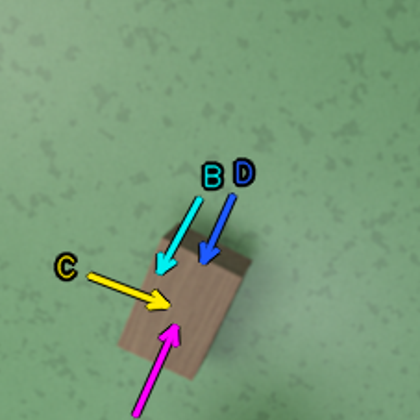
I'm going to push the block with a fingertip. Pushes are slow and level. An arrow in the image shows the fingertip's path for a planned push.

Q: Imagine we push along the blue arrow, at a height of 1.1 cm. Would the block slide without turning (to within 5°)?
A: Yes.
